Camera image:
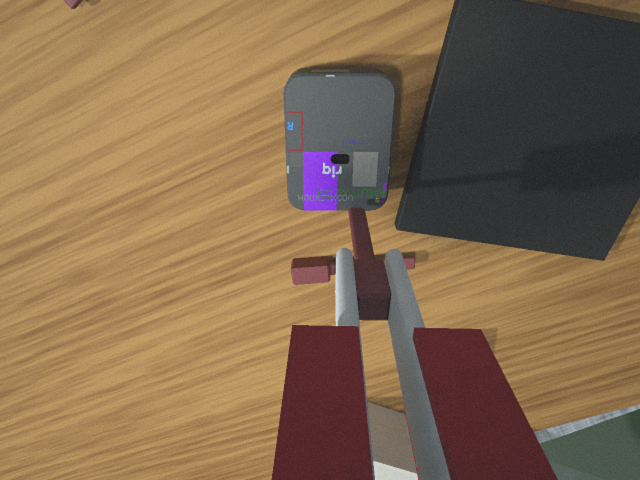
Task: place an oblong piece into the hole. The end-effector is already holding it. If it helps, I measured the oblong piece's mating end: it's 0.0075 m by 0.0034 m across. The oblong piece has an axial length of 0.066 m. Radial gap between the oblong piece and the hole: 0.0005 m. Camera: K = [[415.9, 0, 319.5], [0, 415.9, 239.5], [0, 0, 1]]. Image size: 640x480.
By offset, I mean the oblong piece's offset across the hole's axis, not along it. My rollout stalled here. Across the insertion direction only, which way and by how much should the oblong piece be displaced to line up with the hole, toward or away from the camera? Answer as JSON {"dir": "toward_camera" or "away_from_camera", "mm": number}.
{"dir": "toward_camera", "mm": 22}
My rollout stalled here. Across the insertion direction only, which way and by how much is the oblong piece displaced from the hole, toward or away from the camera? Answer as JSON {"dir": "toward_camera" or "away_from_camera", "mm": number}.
{"dir": "away_from_camera", "mm": 22}
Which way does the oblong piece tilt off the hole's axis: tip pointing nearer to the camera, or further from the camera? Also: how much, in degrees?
3° nearer
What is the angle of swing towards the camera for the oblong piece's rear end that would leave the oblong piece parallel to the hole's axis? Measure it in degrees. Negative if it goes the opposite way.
3
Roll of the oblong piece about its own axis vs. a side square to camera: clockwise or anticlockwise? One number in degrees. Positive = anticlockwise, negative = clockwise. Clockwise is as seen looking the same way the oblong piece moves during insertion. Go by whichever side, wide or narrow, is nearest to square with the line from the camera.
-11
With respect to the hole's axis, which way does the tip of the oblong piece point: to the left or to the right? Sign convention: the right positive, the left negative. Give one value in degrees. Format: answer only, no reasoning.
0
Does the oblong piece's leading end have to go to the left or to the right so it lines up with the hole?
left
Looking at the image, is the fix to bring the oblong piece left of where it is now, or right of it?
The fix is to bring it left.
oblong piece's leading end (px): (356, 210)
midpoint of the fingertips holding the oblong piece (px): (367, 272)
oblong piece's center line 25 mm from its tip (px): (361, 239)
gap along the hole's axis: 6 mm
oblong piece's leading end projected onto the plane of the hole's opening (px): (355, 205)
